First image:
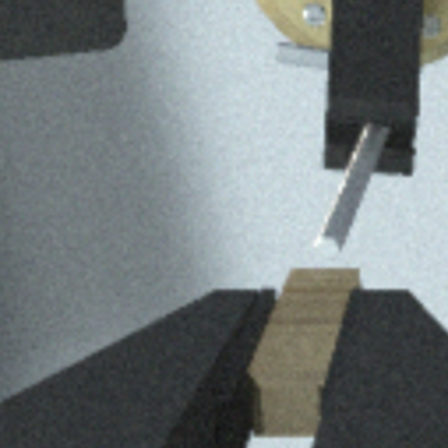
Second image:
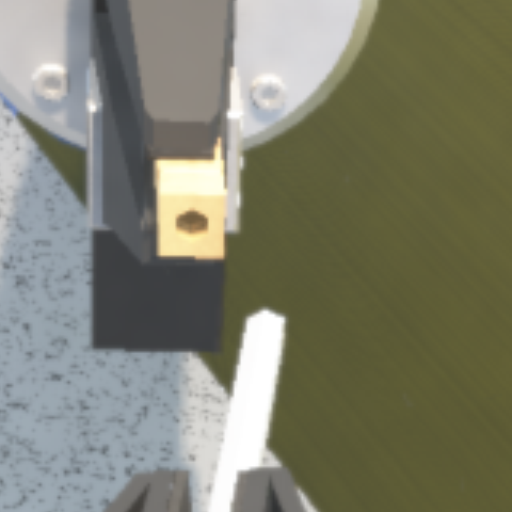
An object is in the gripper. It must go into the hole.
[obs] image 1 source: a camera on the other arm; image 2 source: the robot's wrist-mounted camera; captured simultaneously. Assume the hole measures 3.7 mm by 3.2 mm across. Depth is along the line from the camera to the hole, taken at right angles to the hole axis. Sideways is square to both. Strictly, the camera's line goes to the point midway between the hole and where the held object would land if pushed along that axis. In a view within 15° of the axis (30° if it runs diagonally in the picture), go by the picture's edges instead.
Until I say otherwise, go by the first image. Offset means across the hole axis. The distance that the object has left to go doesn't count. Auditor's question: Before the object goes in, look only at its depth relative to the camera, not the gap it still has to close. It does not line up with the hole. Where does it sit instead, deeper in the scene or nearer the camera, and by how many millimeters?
Deeper in the scene, 6.4 mm
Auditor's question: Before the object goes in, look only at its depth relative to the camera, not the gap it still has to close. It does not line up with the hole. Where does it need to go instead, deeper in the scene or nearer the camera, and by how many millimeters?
Nearer the camera, 6.4 mm
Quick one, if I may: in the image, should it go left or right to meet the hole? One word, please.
right
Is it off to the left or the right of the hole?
left
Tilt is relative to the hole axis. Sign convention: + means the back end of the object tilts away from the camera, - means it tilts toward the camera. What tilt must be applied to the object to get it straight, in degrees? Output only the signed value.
+10.5
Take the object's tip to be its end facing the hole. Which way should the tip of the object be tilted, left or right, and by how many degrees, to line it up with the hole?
Right, 1.8 degrees
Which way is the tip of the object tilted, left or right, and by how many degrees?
Left, 1.8 degrees
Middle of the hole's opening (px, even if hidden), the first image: [327, 297]
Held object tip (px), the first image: [327, 248]
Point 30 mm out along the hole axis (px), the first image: [358, 202]
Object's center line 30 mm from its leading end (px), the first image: [371, 143]
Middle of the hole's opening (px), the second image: [192, 225]
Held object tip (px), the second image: [266, 326]
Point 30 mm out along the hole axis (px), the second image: [203, 372]
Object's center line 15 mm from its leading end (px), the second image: [248, 425]
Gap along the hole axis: 28.4 mm
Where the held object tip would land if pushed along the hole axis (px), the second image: [248, 192]
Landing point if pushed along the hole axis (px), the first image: [292, 346]
